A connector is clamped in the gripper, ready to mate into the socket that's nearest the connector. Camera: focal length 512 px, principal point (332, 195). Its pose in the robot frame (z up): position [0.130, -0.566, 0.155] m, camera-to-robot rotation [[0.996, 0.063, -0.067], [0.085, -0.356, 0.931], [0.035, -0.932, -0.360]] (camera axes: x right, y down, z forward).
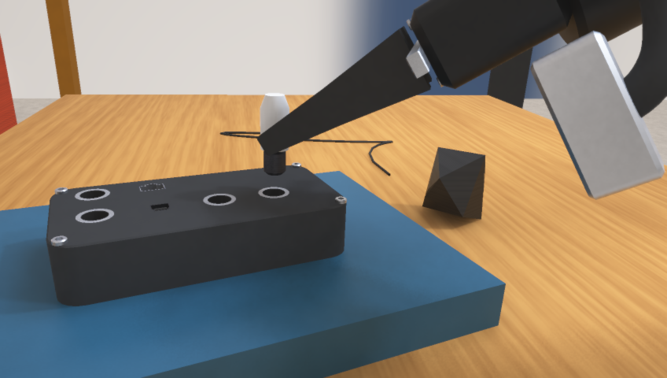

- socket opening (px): (273, 192)
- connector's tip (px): (274, 173)
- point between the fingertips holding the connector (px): (268, 141)
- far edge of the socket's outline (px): (273, 188)
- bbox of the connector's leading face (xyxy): [266, 171, 282, 175]
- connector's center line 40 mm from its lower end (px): (274, 100)
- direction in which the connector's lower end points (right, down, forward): [-0.04, 0.94, 0.34]
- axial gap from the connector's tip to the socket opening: 10.8 mm
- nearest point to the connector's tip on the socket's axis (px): (273, 173)
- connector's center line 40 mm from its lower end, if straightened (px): (274, 100)
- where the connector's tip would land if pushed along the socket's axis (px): (274, 191)
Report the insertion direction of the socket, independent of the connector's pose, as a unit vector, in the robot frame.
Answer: [0.00, 0.00, -1.00]
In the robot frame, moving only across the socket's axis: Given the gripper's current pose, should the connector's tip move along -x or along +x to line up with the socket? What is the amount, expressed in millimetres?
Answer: -x, 0.4 mm
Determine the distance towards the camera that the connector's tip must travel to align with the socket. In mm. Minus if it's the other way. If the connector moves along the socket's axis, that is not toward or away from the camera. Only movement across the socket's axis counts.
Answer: +1.0
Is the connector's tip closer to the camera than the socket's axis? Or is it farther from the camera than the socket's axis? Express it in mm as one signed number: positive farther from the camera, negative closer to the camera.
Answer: +1.0
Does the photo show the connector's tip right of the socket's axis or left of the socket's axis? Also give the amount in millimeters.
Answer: right, 0.6 mm
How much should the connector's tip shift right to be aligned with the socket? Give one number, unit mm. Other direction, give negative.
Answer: -0.6
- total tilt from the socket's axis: 1 degree
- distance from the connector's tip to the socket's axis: 1.1 mm
